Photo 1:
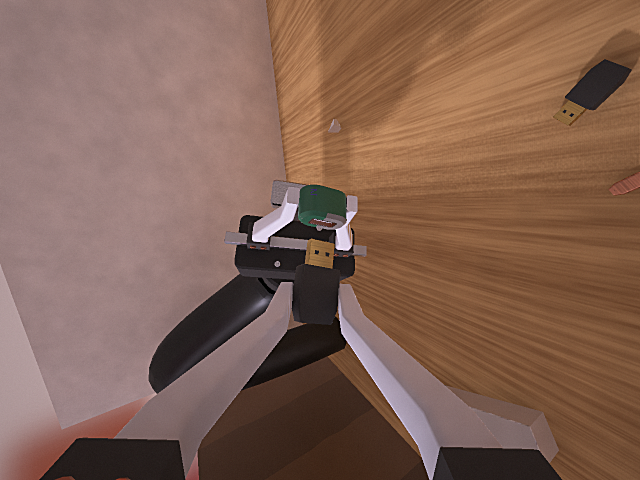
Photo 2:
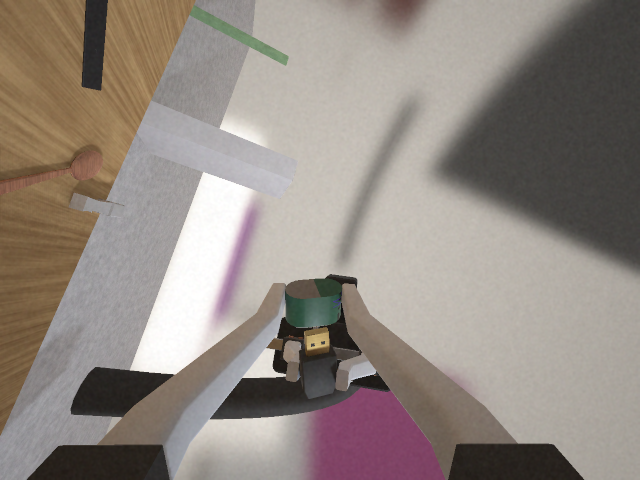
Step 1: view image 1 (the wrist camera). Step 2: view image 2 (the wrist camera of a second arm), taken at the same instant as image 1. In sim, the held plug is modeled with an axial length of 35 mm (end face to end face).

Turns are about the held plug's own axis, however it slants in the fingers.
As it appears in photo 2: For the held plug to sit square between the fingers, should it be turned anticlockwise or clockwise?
clockwise
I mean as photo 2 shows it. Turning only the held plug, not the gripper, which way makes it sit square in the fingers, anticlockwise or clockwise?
clockwise
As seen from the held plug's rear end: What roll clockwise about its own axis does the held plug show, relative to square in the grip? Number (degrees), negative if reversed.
25
